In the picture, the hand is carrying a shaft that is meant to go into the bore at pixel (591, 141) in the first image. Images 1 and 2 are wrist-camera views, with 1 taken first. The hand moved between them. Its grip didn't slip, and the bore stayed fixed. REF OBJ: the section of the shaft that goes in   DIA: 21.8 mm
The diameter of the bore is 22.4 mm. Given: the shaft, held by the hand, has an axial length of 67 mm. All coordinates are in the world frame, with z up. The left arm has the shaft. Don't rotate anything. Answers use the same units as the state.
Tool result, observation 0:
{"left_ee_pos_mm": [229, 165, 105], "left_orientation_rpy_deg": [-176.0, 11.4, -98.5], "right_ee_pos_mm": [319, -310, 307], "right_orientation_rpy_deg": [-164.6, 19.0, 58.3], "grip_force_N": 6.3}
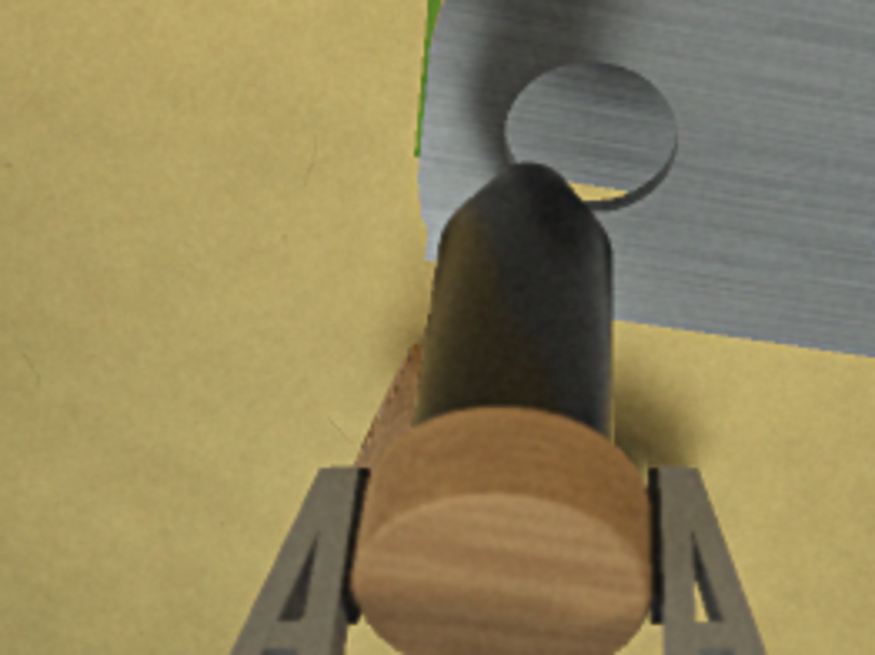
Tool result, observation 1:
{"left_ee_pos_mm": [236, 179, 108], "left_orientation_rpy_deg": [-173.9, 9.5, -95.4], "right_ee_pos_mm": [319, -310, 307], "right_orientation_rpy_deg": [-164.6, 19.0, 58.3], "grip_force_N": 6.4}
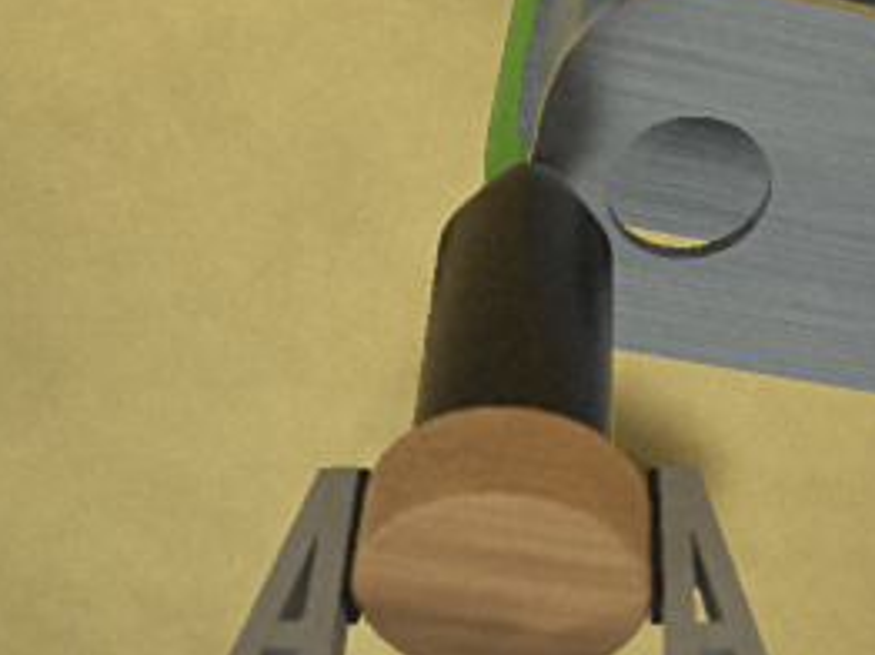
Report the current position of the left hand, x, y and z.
[236, 179, 108]
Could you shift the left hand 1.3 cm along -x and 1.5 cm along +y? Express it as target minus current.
[-13, 15, 0]
